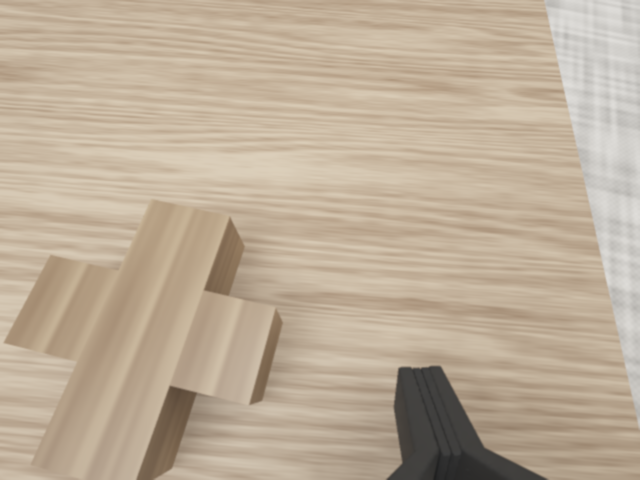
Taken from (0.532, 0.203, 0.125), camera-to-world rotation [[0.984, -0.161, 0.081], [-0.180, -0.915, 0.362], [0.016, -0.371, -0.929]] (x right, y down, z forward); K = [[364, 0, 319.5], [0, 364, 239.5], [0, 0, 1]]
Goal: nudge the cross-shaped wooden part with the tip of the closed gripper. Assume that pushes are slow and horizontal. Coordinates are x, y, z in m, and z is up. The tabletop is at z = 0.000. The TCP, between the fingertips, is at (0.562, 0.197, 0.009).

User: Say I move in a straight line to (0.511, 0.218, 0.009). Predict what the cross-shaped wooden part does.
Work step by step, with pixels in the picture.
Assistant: The push goes from (416, 388) to (235, 348).
In the picture, it goes mostly left.
The center of mass is at (161, 331). Projected to the push's height, it's at (166, 333).
The push's line passes through the center of mass.
Pushing left, through the center of mass, slides it with almost no turn.
Answer: It slides along with almost no turn.
